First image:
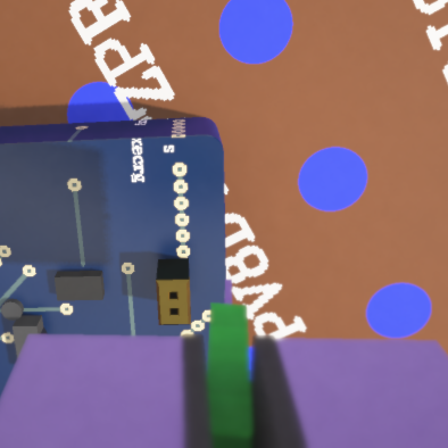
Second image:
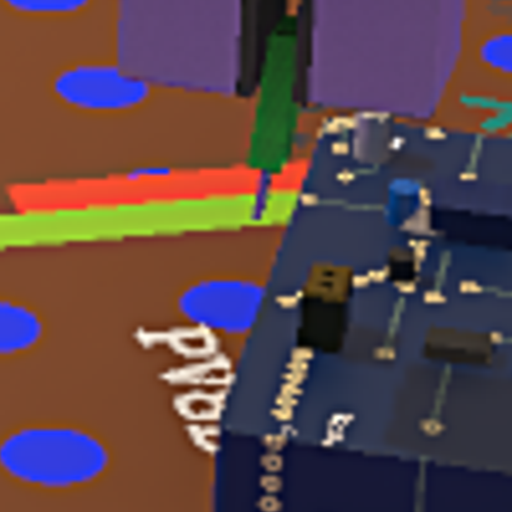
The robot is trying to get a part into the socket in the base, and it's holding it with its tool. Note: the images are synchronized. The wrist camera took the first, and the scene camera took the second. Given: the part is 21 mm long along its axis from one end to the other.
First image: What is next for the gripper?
Swing the part's rear end 5.1° right and 6.3° toward the camera, pivoting on its tip. Turn it 2.6° counterclockwise, as seen from its rear end. Move the part 7 mm left and 8 mm away from the camera. Then slide it straight in.
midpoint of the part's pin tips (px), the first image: [228, 291]
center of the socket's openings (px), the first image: [173, 304]
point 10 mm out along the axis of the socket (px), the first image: [172, 349]
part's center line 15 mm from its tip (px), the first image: [227, 397]
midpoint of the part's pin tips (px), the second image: [258, 214]
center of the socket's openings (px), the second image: [328, 278]
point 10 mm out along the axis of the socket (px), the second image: [335, 195]
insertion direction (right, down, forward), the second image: [-0.04, 0.88, 0.47]
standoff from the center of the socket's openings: 11 mm
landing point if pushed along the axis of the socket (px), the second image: [252, 306]
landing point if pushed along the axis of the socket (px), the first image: [221, 249]
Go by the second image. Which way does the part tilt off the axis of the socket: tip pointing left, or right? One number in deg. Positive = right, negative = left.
-5.8
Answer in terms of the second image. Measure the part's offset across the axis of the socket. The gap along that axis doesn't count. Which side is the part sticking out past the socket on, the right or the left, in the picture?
left
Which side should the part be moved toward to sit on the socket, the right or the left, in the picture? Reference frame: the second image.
right
